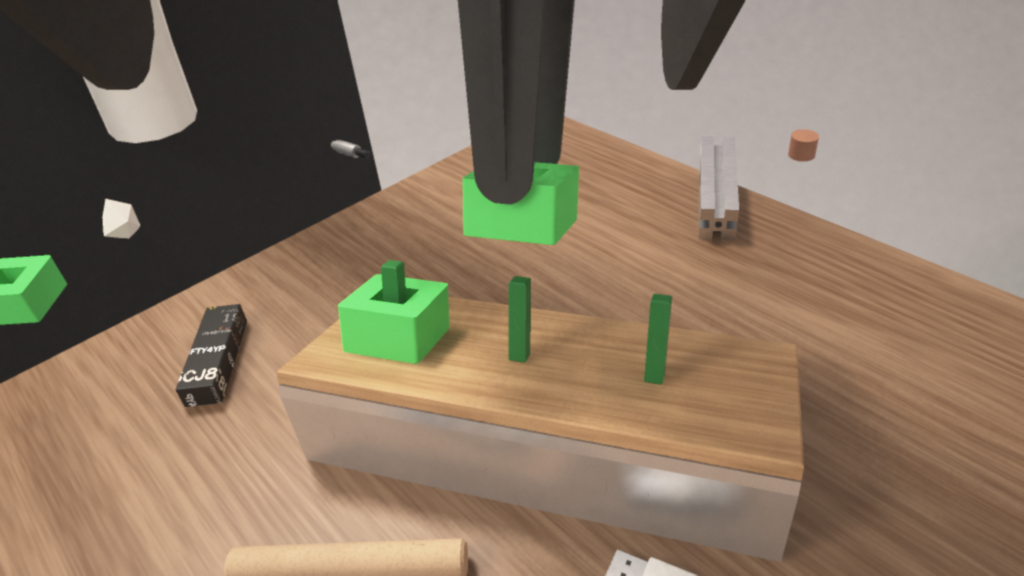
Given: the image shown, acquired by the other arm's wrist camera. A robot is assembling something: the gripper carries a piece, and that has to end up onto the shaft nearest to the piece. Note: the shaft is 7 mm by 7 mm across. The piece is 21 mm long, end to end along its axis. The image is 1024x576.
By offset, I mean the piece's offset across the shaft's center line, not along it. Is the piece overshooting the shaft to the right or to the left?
right
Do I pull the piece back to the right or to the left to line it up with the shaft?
left
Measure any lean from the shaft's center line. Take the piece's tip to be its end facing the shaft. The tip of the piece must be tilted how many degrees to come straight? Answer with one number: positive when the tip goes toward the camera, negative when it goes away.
-3°
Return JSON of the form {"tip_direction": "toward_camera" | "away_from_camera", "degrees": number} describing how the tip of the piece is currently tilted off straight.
{"tip_direction": "toward_camera", "degrees": 3}
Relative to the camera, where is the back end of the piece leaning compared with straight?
Away from the camera
